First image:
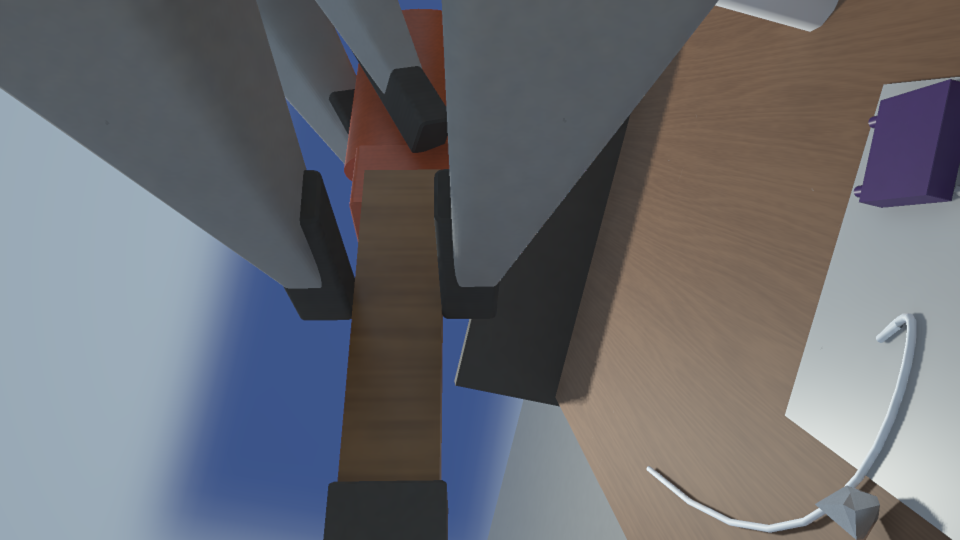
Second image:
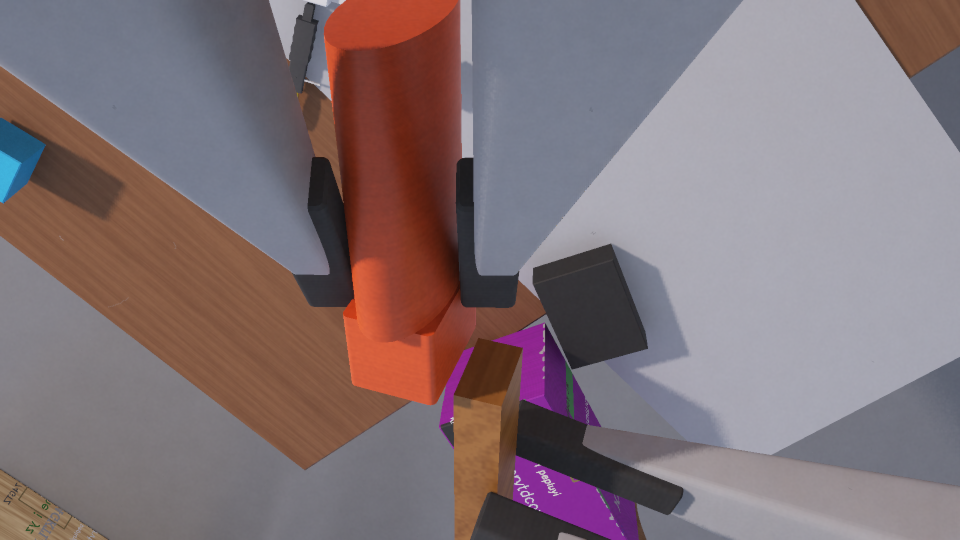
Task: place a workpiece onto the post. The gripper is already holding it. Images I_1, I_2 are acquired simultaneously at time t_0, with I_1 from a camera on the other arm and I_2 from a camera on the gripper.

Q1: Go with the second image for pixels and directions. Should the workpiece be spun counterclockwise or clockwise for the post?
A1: Counterclockwise
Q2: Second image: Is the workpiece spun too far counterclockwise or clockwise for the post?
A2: Clockwise
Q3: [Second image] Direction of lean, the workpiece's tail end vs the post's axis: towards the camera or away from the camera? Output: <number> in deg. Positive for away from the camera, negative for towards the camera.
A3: 1
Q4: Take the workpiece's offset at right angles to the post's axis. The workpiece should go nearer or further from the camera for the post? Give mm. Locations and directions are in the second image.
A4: Nearer, 3.9 mm.
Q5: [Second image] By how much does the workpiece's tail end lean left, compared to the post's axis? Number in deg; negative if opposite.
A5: 1
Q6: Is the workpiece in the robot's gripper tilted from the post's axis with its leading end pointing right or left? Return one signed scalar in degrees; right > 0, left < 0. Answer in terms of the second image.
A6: 1
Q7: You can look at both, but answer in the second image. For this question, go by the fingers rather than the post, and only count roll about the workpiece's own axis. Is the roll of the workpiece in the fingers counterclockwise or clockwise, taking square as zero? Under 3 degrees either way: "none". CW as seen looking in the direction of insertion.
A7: Clockwise
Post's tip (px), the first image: (405, 185)
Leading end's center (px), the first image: (407, 227)
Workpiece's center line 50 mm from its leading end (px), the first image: (418, 67)
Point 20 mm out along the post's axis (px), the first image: (408, 111)
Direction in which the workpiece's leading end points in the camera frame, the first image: [0.00, 0.80, -0.60]
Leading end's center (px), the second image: (416, 354)
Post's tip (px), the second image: (489, 370)
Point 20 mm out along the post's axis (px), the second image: (492, 284)
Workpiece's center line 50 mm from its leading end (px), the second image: (400, 97)
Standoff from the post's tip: 0.4 mm
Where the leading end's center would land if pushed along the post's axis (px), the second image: (416, 355)
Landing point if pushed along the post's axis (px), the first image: (407, 229)
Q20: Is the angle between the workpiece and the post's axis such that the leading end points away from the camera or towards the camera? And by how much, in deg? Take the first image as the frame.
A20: Towards, 1 degree
